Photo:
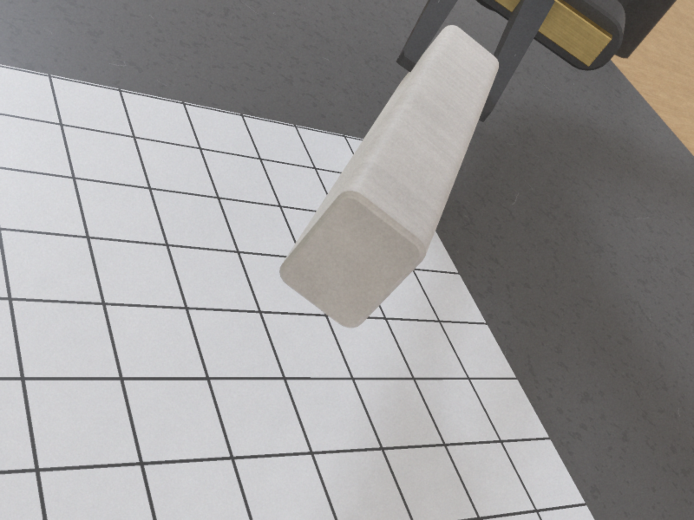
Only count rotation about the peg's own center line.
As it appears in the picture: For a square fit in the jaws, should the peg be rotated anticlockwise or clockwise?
Anticlockwise

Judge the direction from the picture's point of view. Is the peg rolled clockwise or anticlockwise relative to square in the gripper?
Clockwise
